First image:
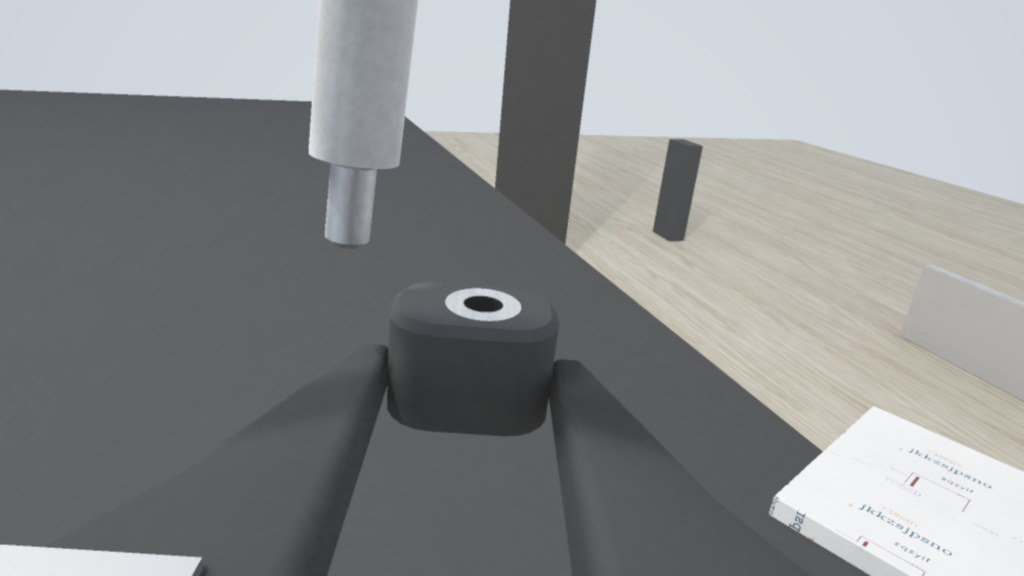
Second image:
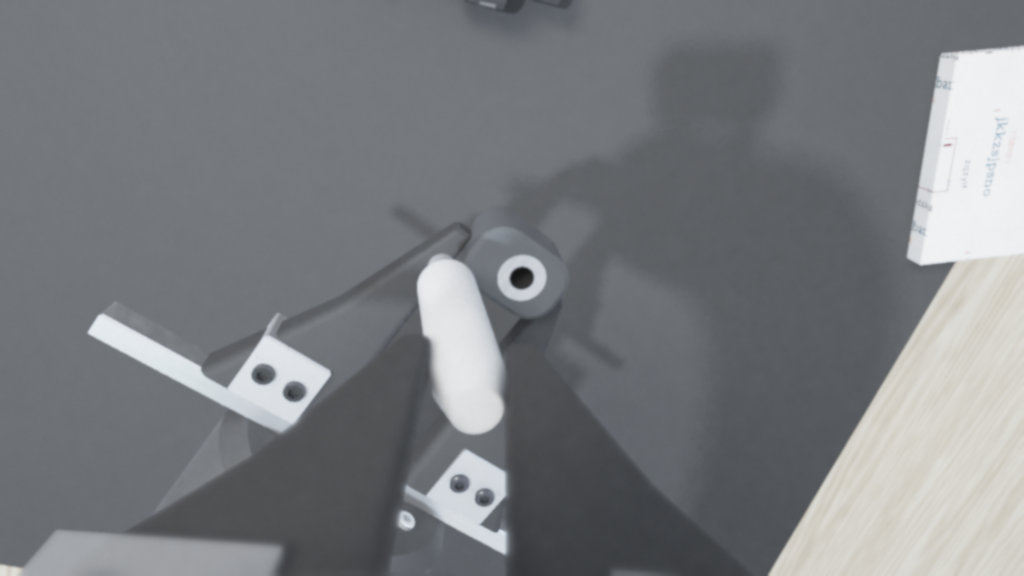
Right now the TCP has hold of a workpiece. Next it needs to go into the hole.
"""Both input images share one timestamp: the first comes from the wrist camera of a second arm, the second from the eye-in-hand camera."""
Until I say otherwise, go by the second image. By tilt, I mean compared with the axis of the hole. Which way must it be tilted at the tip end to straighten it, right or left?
right

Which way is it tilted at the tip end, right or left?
left

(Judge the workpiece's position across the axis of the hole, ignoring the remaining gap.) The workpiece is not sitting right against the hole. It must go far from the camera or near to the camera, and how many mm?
Far from the camera, by 9.3 mm.

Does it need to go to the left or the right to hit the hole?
right

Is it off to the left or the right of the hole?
left
